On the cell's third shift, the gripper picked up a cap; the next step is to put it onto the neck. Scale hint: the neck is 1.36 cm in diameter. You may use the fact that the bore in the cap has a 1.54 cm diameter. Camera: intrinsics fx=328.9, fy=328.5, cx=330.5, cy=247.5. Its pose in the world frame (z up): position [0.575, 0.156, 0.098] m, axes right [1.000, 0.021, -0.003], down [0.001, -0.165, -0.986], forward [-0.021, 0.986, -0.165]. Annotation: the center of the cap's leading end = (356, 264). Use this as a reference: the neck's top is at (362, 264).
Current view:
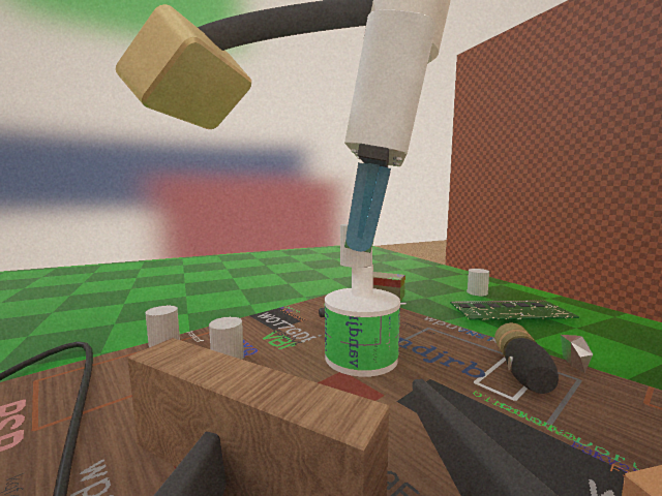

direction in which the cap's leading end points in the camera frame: [0.00, 0.99, 0.14]
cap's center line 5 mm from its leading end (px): (356, 256)

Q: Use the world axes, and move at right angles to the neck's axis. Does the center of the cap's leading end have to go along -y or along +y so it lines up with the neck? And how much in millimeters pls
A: Hard to tell from this view: probably between 9.0 mm -y and 3.0 mm +y. I'd look again from closer, or from another side.
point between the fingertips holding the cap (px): (359, 247)
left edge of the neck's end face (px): (351, 264)

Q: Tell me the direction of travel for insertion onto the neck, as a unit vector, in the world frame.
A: [0.00, 0.00, -1.00]
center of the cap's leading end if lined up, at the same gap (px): (362, 264)

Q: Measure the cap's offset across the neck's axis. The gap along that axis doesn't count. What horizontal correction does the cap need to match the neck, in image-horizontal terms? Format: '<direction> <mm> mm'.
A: right 4.0 mm

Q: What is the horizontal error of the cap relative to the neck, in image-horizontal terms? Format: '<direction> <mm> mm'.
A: left 4.0 mm
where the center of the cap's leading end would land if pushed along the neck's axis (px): (356, 264)

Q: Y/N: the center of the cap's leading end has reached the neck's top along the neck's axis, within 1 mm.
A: yes

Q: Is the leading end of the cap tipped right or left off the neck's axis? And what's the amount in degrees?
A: 0 deg

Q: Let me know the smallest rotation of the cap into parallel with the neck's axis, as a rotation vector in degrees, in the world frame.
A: [1, 0, 0]

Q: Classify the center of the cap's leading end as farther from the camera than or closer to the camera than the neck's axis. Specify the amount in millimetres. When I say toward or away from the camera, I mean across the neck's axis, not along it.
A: Can't tell exactly from this view: somewhere between 8.0 mm closer and 5.0 mm farther. I'd look again from closer, or from another side.
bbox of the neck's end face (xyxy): [351, 262, 373, 267]
